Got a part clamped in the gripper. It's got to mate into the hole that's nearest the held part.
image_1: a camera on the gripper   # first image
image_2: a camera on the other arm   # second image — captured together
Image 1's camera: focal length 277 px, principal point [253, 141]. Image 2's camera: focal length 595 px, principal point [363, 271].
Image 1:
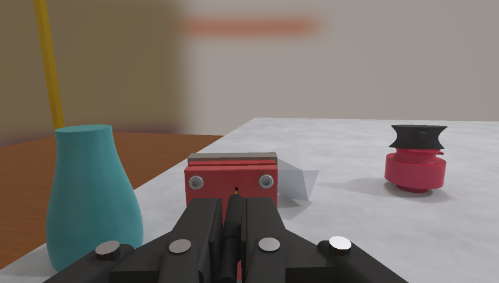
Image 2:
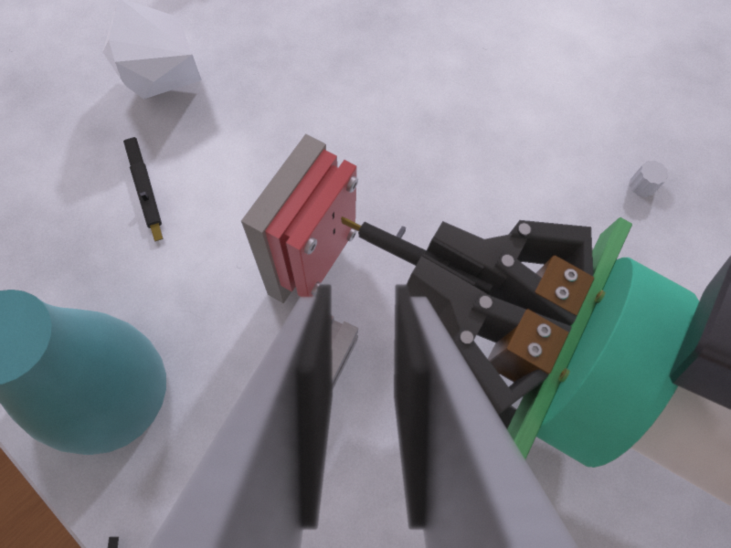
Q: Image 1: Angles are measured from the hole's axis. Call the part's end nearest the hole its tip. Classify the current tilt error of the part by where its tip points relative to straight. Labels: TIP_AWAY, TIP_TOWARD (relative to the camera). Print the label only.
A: TIP_AWAY
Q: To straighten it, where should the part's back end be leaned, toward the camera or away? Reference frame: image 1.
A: It should be leaned away from the camera.
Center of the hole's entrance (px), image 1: [236, 192]
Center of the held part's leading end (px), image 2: [341, 219]
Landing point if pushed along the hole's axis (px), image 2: [333, 215]
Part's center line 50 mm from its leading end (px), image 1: [230, 255]
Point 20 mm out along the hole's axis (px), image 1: [235, 212]
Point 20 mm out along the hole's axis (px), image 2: [376, 238]
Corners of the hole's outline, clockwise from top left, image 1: [234, 187], [238, 187], [238, 197], [235, 197]
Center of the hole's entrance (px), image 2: [333, 215]
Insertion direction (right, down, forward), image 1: [-0.03, -0.20, 0.98]
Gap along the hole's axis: 3.9 mm
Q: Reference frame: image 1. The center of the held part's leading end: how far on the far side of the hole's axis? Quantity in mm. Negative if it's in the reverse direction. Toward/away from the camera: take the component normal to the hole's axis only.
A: -0.2
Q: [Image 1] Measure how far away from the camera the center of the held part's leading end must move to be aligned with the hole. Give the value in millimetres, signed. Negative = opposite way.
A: 0.2
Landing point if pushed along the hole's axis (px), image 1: [236, 192]
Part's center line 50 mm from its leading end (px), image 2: [453, 274]
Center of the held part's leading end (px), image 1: [236, 195]
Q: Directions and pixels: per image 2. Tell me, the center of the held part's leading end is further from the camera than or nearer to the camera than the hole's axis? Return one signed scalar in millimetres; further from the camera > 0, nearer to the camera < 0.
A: -0.2
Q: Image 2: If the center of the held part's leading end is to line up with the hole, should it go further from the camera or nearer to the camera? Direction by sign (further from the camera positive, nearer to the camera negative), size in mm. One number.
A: 0.2
